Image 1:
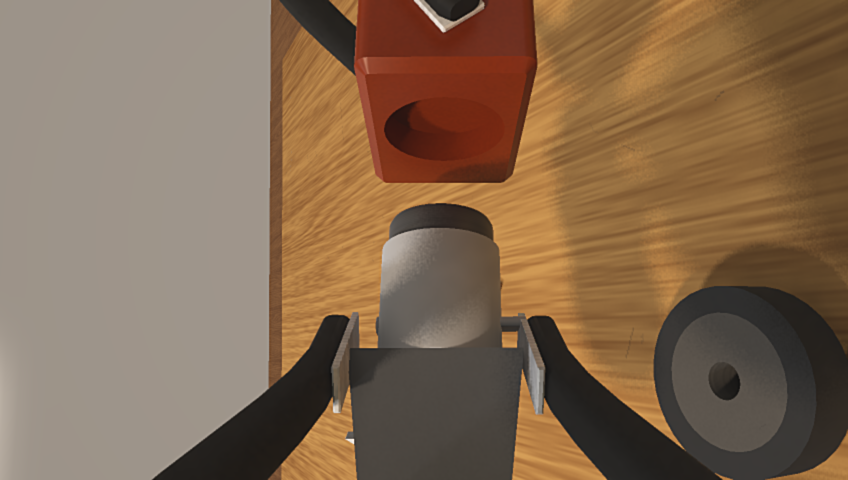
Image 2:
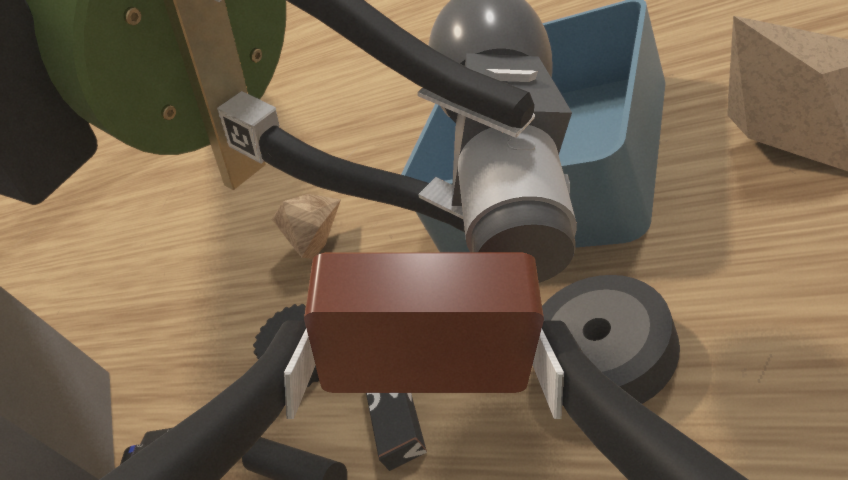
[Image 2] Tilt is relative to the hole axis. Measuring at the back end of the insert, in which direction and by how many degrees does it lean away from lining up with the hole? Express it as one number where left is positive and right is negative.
+2°

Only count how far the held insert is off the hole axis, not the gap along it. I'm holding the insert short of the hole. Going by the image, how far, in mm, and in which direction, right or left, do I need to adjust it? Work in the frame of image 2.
25 mm, left

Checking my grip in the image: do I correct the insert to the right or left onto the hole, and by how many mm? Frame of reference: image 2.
Left, 25 mm
